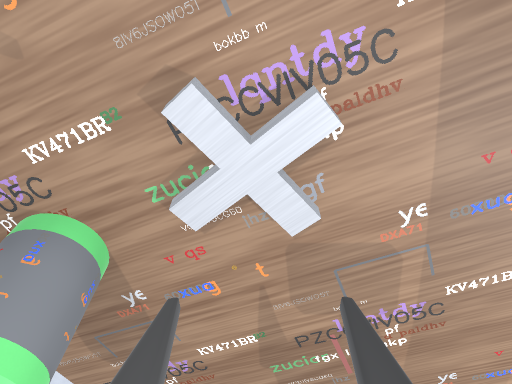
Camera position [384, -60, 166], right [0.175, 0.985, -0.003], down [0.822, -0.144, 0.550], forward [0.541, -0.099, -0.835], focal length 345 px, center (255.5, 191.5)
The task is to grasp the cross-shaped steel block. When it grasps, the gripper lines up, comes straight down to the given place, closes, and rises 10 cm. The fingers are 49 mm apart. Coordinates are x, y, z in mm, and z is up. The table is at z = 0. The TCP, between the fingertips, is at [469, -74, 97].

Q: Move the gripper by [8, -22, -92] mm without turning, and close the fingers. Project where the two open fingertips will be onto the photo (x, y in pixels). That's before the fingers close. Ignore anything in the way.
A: [177, 179] and [267, 179]

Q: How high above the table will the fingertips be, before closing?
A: 5 mm

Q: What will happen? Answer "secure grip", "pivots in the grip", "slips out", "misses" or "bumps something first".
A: bumps something first
